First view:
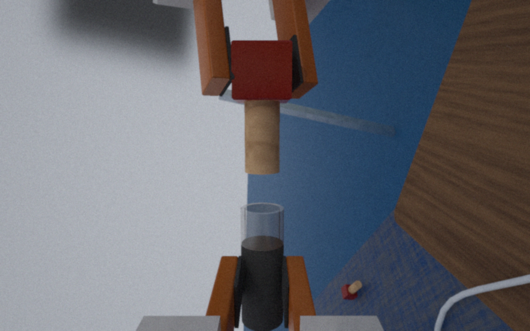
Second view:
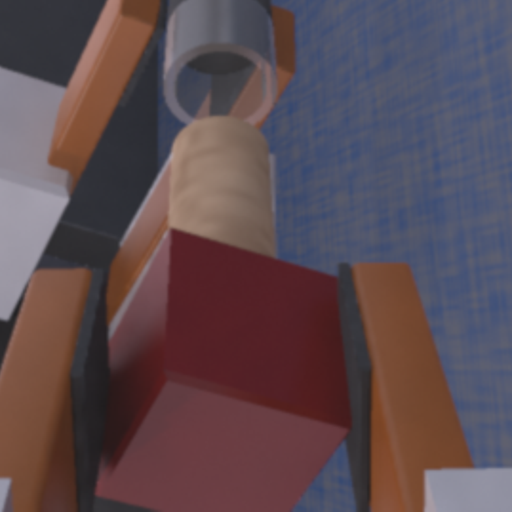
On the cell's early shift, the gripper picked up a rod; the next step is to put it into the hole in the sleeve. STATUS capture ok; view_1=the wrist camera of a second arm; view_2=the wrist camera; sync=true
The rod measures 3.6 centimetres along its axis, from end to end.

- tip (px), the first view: (262, 171)
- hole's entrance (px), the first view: (262, 208)
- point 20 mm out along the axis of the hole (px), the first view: (262, 141)
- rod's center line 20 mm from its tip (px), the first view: (262, 103)
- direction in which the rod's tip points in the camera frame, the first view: [0.00, 0.99, 0.12]
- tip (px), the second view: (220, 153)
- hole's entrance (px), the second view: (220, 88)
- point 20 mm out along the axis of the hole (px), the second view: (220, 214)
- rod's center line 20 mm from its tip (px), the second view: (221, 302)
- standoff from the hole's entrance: 1.10 cm
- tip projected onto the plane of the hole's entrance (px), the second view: (220, 88)
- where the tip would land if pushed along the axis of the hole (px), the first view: (262, 208)
